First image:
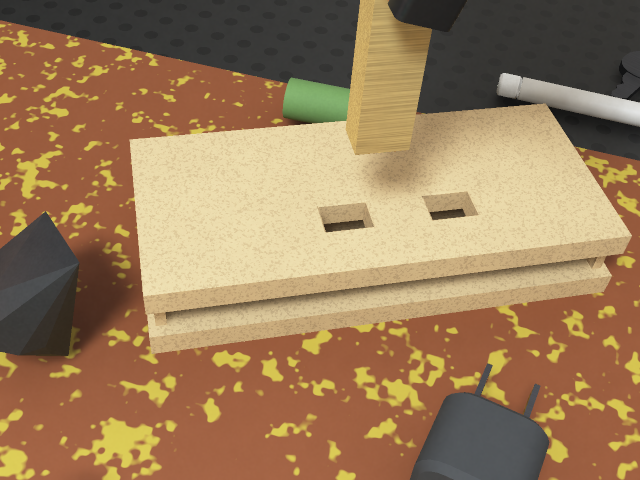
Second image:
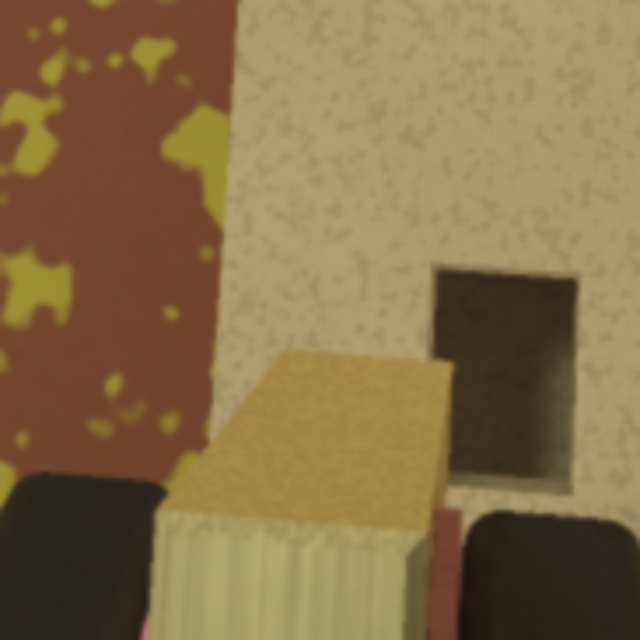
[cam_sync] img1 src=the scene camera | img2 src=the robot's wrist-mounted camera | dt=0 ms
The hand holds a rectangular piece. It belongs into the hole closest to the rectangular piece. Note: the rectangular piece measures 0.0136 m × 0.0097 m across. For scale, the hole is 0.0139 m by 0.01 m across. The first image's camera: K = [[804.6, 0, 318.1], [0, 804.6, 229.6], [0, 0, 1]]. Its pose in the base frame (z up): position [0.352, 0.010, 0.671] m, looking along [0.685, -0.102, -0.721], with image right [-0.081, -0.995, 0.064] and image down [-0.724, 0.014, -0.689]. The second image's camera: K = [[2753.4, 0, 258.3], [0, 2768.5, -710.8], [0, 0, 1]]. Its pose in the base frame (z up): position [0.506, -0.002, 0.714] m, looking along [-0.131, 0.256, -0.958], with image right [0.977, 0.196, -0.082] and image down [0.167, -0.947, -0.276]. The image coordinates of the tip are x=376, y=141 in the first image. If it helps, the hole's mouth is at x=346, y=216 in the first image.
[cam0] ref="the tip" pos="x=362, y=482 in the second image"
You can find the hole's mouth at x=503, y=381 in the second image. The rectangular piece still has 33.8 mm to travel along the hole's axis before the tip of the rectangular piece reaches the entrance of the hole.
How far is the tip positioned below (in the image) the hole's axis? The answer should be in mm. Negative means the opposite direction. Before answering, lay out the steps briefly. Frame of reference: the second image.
Tip at x=362, y=482, hole at x=503, y=381
Gap along the axis ≈ 33.8 mm
Pushed straight in, it lands at x=384, y=414
Its miss has a component of 34.1 px toward the bottom of the picture
Scale that way ≈ 15.63 px/mm
Offset = 34.1 / 15.63 = 2.2 mm
Final answer: 2.2
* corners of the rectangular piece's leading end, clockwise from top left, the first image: x=348, y=133, x=395, y=128, x=405, y=150, x=356, y=154
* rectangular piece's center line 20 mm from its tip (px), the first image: x=386, y=74
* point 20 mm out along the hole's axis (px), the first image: x=352, y=163
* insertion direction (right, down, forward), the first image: [-0.06, 0.69, 0.72]
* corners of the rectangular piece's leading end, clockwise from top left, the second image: x=296, y=361, x=440, y=372, x=429, y=605, x=283, y=592
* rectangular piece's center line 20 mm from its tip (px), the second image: x=344, y=536
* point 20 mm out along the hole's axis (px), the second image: x=505, y=414
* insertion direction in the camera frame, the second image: [0.08, 0.28, 0.96]
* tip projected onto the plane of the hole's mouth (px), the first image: x=362, y=235
